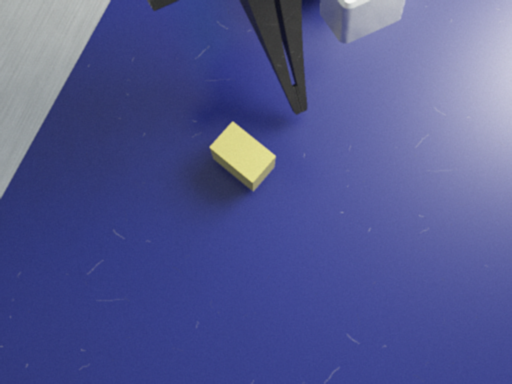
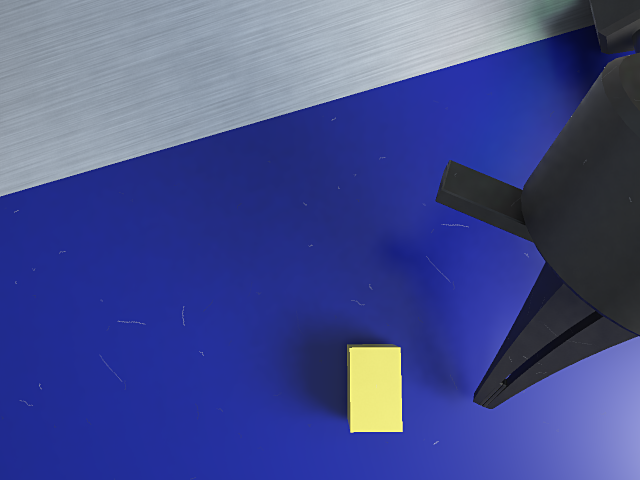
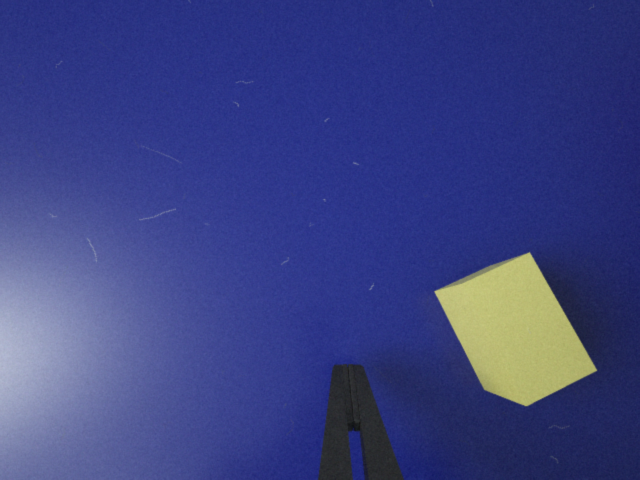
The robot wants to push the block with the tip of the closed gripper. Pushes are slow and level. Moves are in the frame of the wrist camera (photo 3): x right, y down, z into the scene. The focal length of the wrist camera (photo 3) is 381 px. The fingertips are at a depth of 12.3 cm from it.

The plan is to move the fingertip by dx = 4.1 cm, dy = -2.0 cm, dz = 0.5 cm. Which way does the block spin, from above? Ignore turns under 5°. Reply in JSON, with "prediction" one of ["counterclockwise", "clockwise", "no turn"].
{"prediction": "clockwise"}

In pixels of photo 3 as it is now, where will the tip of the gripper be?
[469, 305]

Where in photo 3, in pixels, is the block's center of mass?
[505, 325]

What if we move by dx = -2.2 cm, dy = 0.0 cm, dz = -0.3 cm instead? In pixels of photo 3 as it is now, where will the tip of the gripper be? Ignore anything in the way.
[278, 370]

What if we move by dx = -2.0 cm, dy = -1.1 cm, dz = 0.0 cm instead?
[284, 334]
